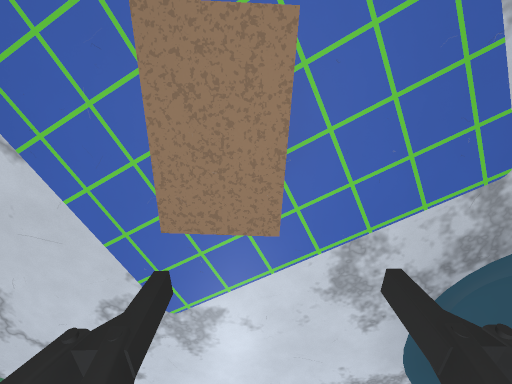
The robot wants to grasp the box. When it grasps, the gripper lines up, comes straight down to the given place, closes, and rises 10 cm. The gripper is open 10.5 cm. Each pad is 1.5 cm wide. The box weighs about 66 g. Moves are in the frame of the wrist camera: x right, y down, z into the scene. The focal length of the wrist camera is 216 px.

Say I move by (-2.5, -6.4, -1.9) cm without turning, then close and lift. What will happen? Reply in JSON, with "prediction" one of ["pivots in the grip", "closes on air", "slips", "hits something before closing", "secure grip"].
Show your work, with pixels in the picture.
Open fingertips: (92, 144) and (350, 141)
Their height above the table: 5.6 cm
Way in: clear.
The fingers overlap it by 1.1 cm from their tips.
Width at the pads: 4.9 cm
Once gripped, the pads press on it head-on.
Weight: about 66 g
Center of mass: (228, 130), 0.3 cm horizontally from the middle of where it's gripped
The pads can hold that.
Answer: {"prediction": "secure grip"}

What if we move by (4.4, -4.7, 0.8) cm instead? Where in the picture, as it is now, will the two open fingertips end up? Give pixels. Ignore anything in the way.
(259, 188) and (456, 186)

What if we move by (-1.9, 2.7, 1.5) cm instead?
(148, 320) and (334, 318)
